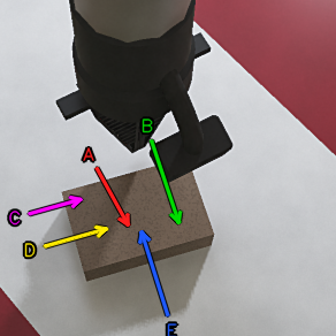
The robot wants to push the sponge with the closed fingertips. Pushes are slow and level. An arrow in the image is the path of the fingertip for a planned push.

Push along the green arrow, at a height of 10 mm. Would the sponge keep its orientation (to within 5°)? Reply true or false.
false
